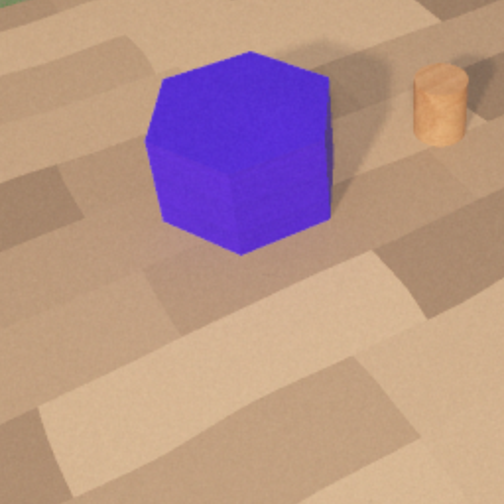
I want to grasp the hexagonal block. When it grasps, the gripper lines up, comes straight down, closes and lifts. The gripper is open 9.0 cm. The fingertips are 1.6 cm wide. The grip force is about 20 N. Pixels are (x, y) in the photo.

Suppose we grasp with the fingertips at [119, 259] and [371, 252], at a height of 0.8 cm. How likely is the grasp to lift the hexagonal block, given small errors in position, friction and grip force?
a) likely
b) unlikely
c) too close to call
b
